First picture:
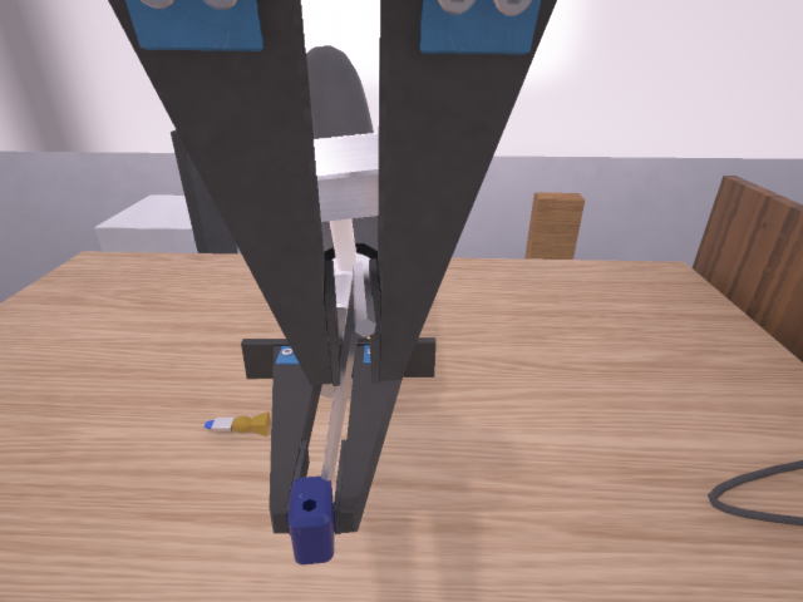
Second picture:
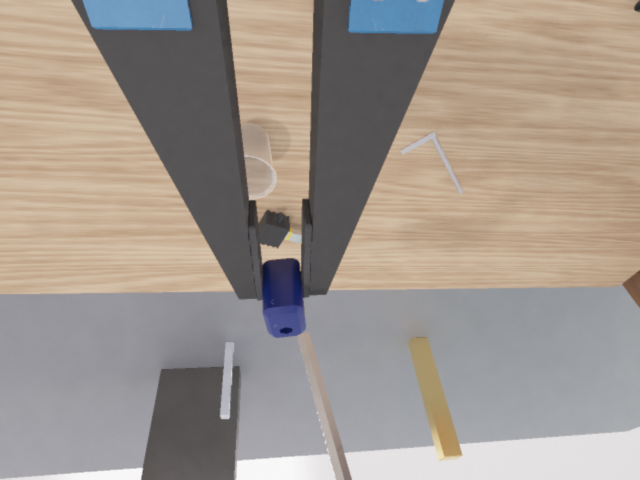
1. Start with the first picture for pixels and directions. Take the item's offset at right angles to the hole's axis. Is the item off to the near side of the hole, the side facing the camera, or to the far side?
far

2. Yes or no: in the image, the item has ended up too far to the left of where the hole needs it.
No

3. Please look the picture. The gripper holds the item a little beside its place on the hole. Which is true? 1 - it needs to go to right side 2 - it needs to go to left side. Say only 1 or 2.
2

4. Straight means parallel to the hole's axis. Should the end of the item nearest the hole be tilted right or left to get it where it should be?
right

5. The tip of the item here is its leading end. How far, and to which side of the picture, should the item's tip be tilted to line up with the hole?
9.9° to the right
